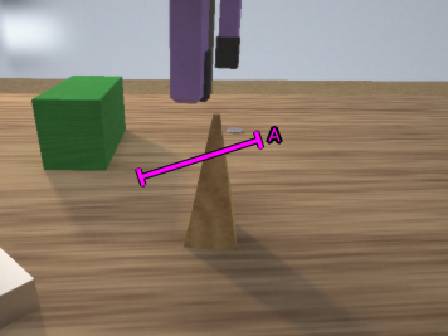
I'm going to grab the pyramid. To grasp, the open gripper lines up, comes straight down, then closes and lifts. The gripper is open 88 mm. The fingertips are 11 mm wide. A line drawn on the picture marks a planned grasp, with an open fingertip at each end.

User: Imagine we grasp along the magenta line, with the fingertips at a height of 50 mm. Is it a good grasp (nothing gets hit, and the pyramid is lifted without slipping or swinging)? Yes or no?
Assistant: Yes
